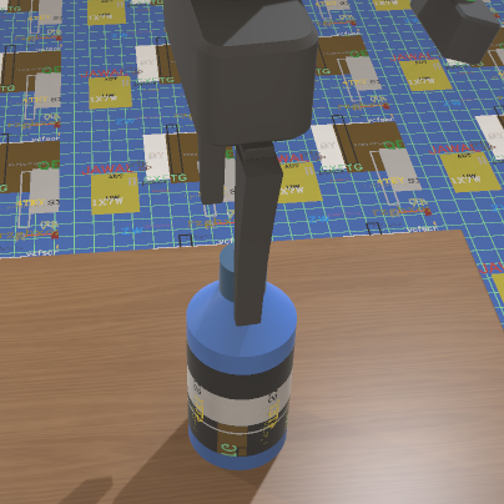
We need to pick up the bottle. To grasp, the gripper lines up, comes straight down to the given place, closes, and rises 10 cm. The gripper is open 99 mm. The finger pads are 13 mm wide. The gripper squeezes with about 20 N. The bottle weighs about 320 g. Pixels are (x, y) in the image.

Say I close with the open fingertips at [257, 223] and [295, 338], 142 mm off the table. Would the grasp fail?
Yes.
